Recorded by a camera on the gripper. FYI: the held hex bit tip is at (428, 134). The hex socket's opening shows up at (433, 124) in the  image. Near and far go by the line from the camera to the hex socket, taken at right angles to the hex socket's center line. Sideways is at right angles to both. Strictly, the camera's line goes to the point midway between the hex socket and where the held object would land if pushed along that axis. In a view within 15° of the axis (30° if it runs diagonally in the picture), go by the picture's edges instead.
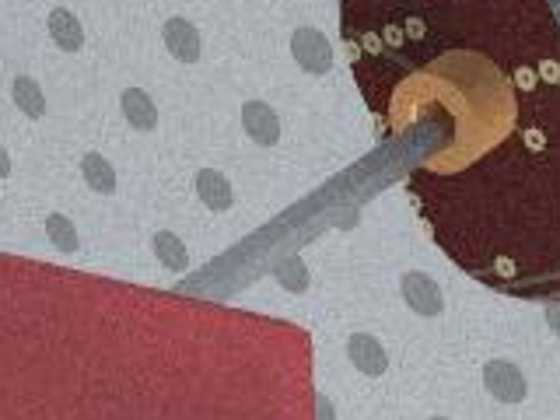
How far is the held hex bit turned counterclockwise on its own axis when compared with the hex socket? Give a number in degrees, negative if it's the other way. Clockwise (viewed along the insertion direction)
10
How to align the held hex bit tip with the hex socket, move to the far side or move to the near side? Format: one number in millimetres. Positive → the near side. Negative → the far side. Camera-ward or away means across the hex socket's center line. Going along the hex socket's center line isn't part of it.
-1.7
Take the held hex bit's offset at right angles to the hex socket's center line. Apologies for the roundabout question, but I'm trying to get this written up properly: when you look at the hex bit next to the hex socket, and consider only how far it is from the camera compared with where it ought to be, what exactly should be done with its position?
Move it farther from the camera
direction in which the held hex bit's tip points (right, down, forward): [0.65, -0.45, 0.61]
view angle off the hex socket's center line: 43°
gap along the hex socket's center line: 2.9 mm
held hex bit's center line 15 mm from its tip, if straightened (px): (294, 228)
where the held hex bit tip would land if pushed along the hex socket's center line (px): (452, 118)
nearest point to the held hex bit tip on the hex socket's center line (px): (409, 140)
